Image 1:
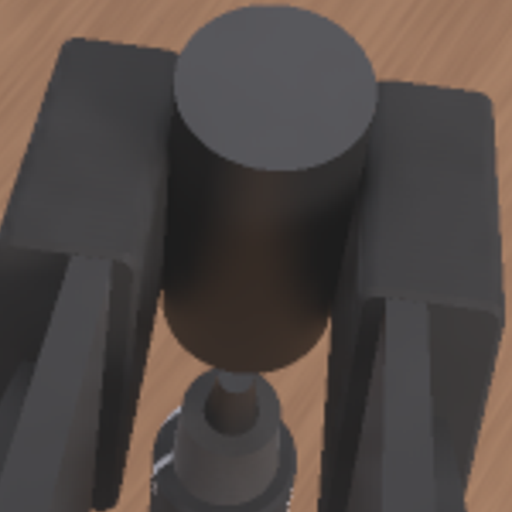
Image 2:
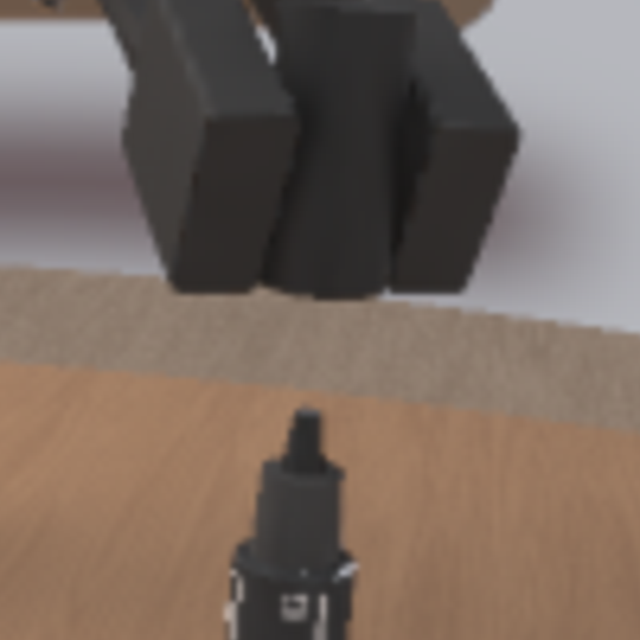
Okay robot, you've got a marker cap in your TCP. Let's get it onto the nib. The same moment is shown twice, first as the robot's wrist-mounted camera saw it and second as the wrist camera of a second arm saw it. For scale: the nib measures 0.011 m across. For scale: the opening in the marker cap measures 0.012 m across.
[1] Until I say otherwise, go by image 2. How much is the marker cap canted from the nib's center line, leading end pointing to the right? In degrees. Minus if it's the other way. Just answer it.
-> 0.0
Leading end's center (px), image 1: (246, 299)
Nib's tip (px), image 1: (235, 377)
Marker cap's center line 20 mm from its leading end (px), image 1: (263, 177)
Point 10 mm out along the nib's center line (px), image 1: (242, 328)
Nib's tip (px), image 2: (308, 411)
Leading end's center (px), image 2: (320, 285)
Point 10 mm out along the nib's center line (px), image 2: (316, 330)
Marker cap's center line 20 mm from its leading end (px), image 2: (337, 115)
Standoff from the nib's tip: 15.5 mm
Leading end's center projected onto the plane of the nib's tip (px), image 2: (308, 411)
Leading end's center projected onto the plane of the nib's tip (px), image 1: (235, 377)
